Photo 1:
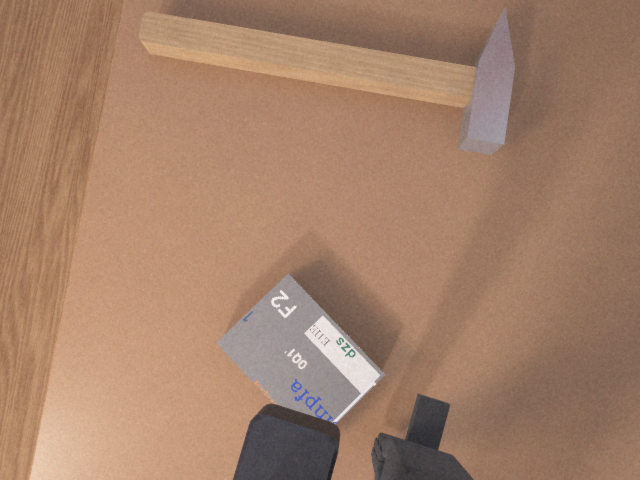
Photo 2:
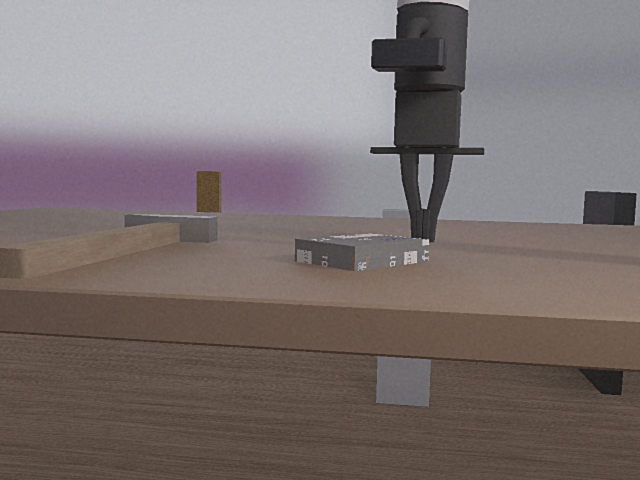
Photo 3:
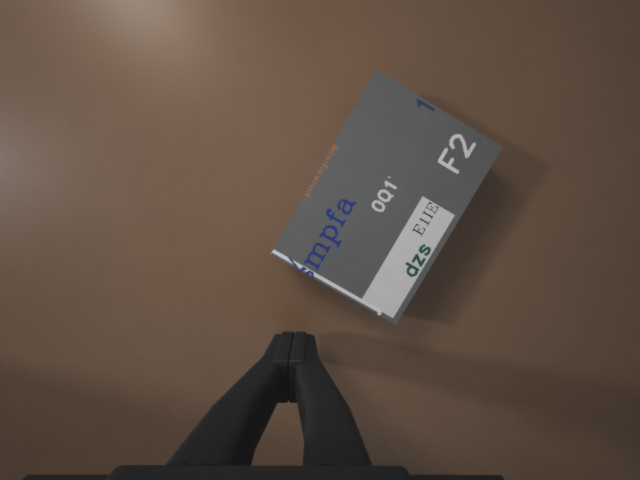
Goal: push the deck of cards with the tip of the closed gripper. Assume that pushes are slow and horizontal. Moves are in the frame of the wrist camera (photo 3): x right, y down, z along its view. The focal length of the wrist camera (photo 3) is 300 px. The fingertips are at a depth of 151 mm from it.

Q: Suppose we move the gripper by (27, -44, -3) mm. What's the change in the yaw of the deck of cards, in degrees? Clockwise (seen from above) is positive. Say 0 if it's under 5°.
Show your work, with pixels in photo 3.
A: The push goes from (294, 348) to (347, 260).
In photo 3, it goes mostly up.
The center of mass is at (381, 202).
The push's line passes through the center of mass.
Pushing up, through the center of mass, slides it with almost no turn.
Answer: 0
